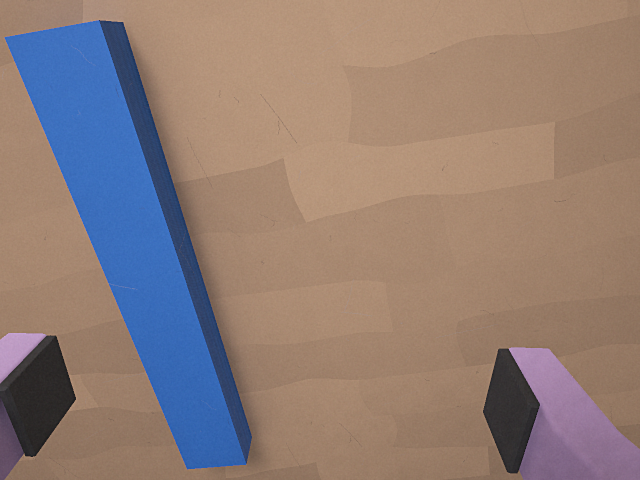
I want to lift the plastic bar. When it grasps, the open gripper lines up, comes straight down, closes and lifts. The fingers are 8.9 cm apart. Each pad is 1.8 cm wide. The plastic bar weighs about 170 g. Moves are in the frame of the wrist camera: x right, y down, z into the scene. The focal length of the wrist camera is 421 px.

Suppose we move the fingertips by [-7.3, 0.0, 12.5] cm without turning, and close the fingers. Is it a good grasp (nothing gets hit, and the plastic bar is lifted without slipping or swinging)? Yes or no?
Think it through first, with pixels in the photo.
Open fingertips: [71, 293] and [246, 298]
Their height above the table: 1.4 cm
Way in: clear.
The fingers overlap it by 0.6 cm from their tips.
Width at the pads: 4.0 cm
Once gripped, the pads press on it about 10° from head-on.
Weight: about 170 g
Center of mass: [161, 291], 0.1 cm horizontally from the middle of where it's gripped
The pads can hold that.
Answer: Yes
